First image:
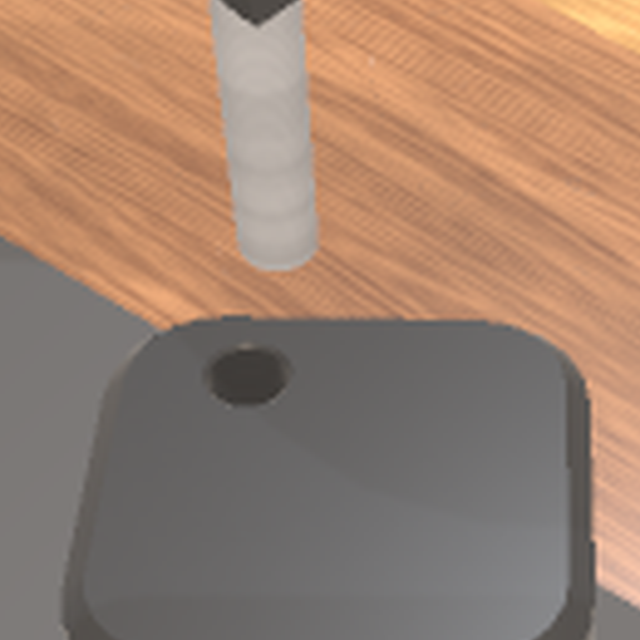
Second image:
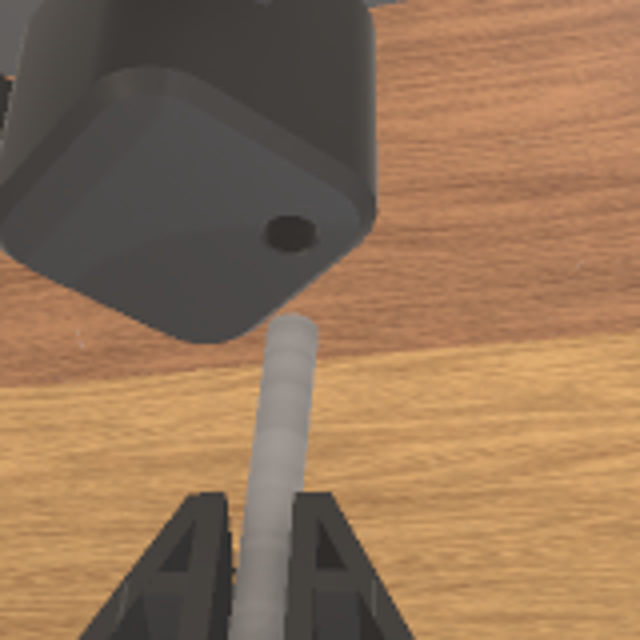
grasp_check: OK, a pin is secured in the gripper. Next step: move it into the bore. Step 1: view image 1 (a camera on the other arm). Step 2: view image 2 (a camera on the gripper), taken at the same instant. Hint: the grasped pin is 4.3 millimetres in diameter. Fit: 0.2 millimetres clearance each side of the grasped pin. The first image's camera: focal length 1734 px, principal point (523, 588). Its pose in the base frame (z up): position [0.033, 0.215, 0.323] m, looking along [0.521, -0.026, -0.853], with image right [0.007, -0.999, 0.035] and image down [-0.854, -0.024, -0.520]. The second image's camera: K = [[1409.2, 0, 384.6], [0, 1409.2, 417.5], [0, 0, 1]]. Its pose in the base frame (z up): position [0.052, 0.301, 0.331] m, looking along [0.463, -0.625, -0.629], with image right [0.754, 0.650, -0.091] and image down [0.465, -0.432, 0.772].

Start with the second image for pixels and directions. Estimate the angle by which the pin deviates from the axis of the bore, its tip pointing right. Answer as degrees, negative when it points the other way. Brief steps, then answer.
Tip at (293, 330)
20 mm back along its center line: (270, 535)
If it were straight, that would be at (285, 537)
The difference has a component of 16.0 px left
At about 13.31 px/mm, that's 16.0 / 13.31 = 1.2 mm
Its tail end leans asin(1.2 / 20) = 3° that way, so its tip points right
Final answer: 3
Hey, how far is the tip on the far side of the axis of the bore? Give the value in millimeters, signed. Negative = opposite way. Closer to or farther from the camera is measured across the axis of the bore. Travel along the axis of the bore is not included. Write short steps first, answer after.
The second image: tip at (293, 330), bore at (290, 236)
The first image: tip at (278, 242), bore at (247, 374)
Let g be the gap along the axis, d the offset away from the second image's camera, and s the offset to the right in the second image
s ≈ 0.5 mm
In the second image it looks 7.8 mm out along the axis: 0.74 g + 0.68 d = 7.8
In the first image it looks 2.7 mm across the axis (right is positive): 0.91 d - 0.41 s = 2.7
Solving: g = 7.6 mm, d = 3.2 mm
Final answer: 3.2
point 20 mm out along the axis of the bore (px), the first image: (202, 72)
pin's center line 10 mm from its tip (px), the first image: (264, 92)
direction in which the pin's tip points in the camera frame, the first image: [-0.05, 0.57, 0.82]
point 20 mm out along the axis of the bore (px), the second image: (283, 429)
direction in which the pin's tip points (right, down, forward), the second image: [0.05, -0.81, 0.59]
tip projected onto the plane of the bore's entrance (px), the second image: (295, 261)
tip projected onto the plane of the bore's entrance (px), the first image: (290, 346)
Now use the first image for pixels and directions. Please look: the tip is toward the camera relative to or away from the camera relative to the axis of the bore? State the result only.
away
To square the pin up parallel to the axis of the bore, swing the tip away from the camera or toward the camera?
toward
